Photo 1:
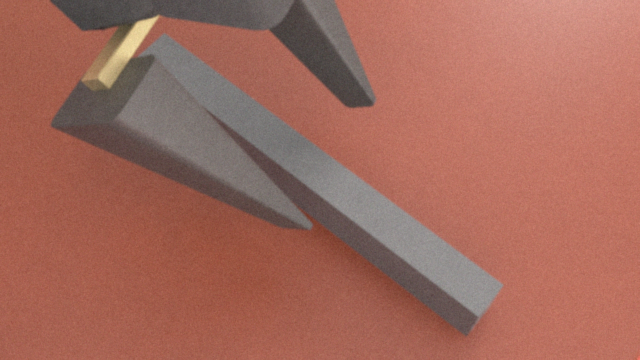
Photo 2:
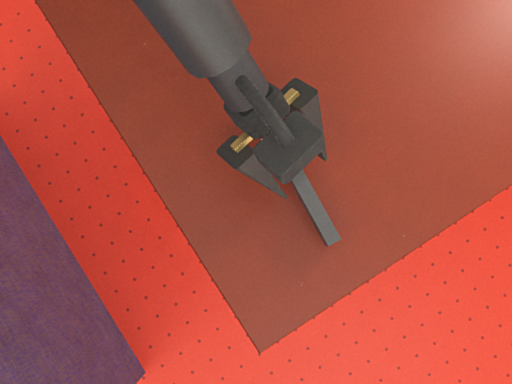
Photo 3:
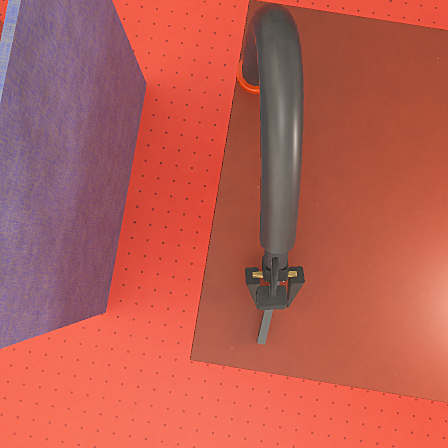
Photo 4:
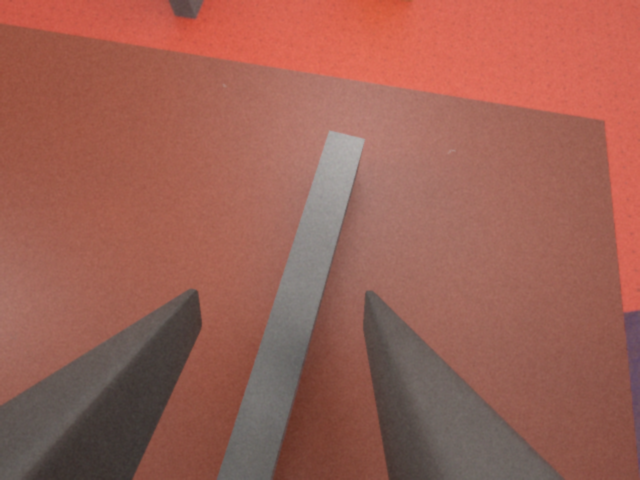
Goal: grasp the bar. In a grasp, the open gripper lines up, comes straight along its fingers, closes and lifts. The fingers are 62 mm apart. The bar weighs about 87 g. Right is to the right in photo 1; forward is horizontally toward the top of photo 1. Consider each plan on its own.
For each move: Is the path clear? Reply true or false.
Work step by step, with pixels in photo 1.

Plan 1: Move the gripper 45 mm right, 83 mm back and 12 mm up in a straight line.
Path of the gripper's tip: (331, 164) to (456, 350)
Height above the table: 34 mm to 46 mm
Nothing is in the way.
Answer: true

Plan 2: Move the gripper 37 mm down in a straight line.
Path of the gripper's tip: (331, 164) to (329, 200)
Height above the table: 34 mm to -4 mm
After 30 mm, a finger hits the table at (342, 137).
Answer: false
